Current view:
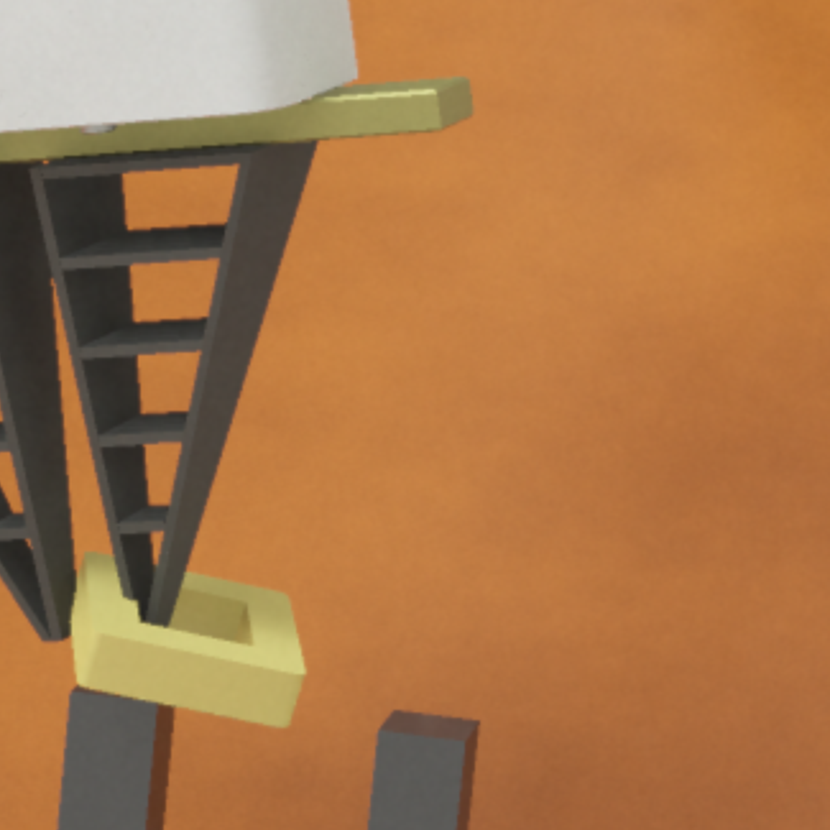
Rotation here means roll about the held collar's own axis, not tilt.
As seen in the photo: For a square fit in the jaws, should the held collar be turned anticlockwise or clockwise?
clockwise

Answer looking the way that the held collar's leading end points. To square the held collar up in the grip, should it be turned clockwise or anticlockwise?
clockwise
